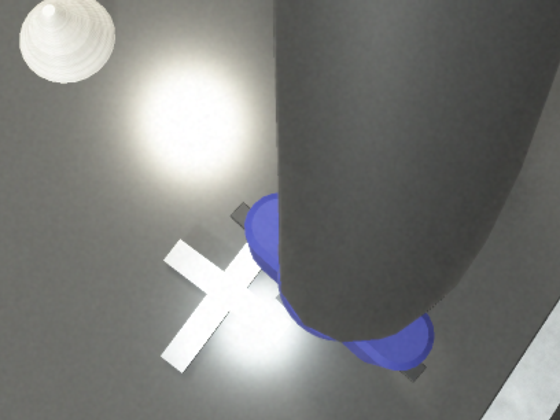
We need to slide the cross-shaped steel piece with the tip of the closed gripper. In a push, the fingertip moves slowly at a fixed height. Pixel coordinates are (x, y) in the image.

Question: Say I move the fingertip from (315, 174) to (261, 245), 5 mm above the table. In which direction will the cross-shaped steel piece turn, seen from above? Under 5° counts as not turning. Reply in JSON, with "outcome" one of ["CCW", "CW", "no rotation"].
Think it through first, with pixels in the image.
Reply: In the image, it goes mostly down.
The center of mass is at (227, 291).
The push's line passes through the center of mass.
Pushing down, through the center of mass, slides it with almost no turn.
Answer: {"outcome": "no rotation"}
